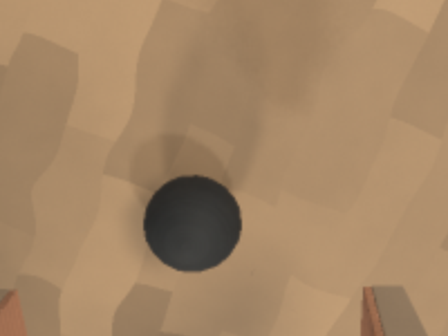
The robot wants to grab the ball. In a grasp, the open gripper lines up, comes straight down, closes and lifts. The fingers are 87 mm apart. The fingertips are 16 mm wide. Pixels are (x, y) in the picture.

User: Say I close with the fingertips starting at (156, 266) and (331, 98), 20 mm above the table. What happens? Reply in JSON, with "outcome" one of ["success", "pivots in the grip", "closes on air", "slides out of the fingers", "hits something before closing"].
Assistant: {"outcome": "success"}
